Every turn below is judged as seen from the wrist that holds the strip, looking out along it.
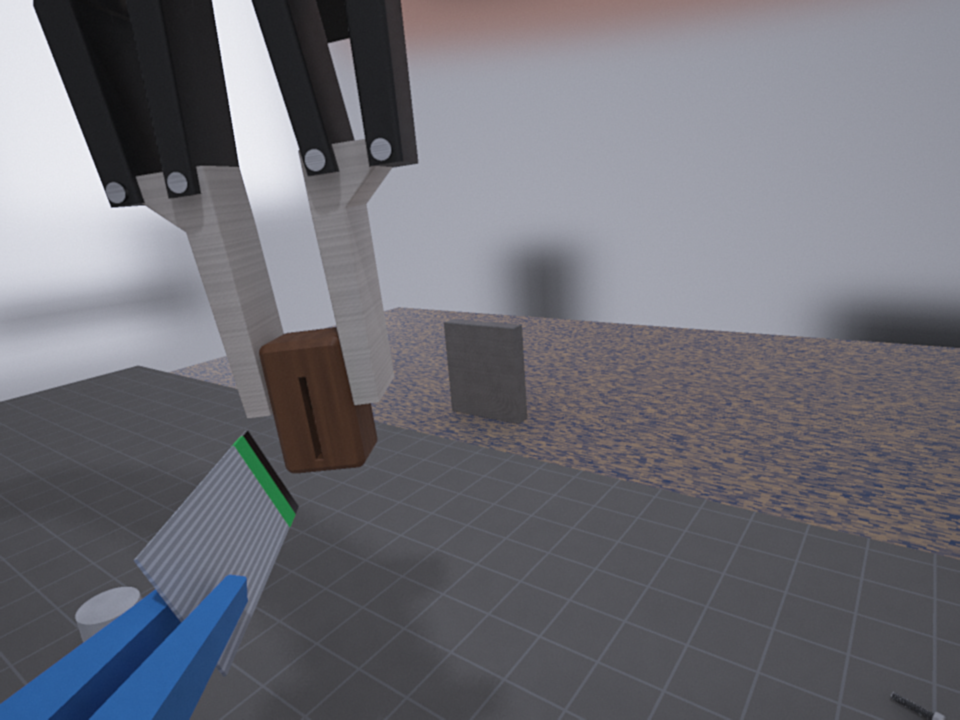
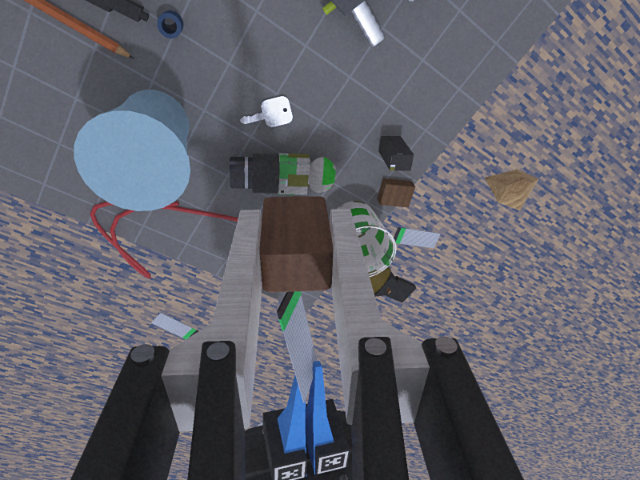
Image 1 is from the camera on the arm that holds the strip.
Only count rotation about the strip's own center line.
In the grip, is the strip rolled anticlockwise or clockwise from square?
Anticlockwise
